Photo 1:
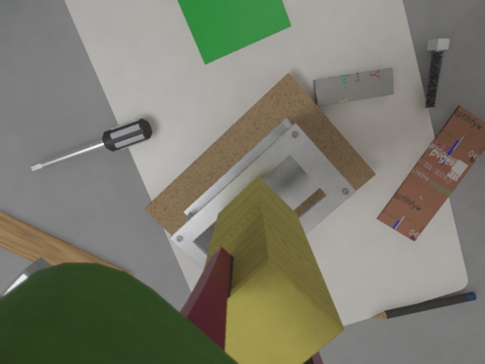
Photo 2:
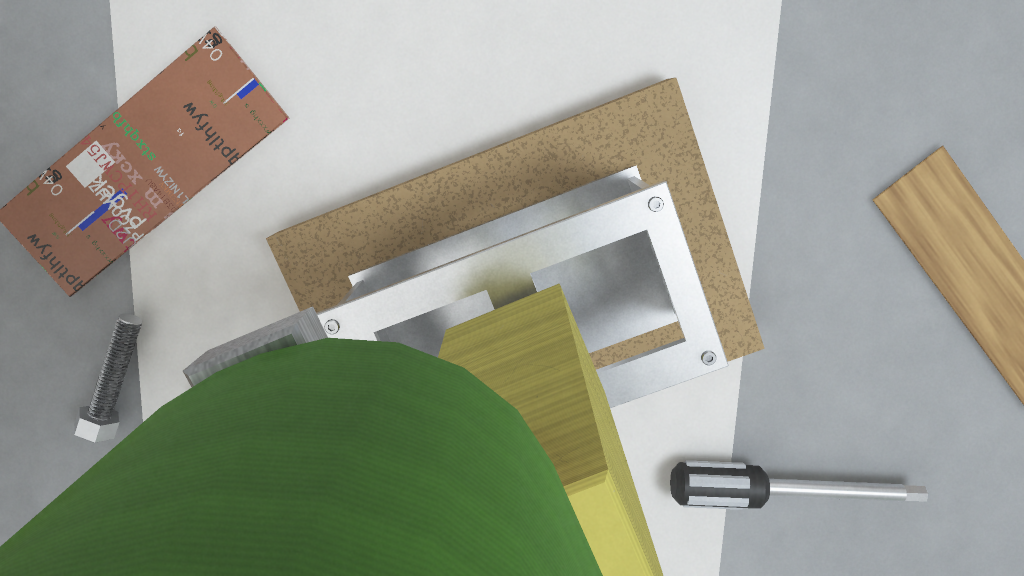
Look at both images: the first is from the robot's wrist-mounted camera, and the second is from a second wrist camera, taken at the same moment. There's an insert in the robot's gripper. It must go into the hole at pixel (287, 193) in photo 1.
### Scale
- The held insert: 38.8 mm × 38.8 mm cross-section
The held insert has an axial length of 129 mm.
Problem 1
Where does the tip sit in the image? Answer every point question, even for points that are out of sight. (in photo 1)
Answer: (257, 213)
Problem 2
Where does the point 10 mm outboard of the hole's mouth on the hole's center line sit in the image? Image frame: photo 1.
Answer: (288, 197)
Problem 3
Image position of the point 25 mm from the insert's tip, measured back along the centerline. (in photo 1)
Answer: (258, 225)
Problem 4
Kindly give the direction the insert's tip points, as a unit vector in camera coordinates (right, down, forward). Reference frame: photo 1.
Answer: [0.00, -0.23, 0.97]
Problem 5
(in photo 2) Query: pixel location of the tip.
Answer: (525, 359)
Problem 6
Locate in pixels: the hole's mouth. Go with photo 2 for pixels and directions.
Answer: (452, 365)
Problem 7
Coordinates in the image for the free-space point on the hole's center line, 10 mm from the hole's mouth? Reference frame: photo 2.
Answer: (450, 375)
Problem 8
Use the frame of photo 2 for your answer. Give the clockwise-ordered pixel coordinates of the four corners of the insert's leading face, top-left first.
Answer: (451, 330), (557, 287), (599, 387), (496, 428)
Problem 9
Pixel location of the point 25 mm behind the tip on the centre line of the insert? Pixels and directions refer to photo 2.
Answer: (527, 387)
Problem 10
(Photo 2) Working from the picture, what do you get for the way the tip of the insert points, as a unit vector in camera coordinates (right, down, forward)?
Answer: [0.00, -0.23, 0.97]
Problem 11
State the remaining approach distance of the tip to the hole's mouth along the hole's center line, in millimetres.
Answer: 5.5 mm
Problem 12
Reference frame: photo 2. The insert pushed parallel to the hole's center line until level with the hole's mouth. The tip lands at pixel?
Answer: (525, 353)
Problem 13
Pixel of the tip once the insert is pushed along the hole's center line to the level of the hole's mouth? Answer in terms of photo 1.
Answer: (257, 210)
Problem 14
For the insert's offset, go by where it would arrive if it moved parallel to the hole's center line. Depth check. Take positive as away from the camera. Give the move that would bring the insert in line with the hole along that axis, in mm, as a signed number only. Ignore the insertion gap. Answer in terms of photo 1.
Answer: -7.5
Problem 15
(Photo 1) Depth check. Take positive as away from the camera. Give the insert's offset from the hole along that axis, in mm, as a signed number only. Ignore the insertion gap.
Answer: +7.5
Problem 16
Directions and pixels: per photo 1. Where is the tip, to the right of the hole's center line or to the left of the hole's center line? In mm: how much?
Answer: left, 23.2 mm
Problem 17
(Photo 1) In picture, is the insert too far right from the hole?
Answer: No
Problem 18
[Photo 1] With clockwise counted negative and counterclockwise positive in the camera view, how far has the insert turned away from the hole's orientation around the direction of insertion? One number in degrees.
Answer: +2°
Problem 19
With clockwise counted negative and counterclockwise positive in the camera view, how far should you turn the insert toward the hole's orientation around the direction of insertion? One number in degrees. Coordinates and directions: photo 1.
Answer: -2°
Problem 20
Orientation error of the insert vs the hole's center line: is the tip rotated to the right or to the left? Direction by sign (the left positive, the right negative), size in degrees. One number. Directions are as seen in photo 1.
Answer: 0
